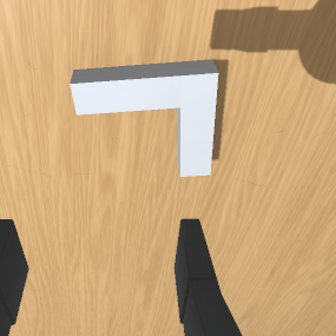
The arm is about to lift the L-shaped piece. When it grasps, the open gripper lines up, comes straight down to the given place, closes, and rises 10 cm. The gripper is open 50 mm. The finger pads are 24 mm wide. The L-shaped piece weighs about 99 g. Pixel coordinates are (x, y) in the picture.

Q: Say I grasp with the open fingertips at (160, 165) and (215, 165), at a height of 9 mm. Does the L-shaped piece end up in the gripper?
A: Yes.
